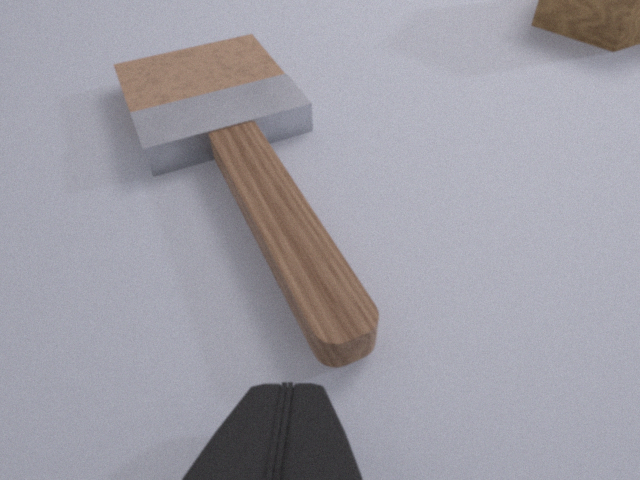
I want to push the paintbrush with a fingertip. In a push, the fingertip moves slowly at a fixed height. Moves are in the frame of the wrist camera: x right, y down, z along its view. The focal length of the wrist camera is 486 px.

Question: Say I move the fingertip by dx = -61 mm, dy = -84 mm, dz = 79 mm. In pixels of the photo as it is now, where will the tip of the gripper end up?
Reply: (147, 118)

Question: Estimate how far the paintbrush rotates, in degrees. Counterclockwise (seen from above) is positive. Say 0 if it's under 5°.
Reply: -20

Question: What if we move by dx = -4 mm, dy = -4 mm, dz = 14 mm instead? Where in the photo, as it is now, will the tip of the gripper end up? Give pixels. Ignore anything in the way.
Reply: (276, 357)

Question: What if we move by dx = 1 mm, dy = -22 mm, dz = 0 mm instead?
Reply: (293, 298)
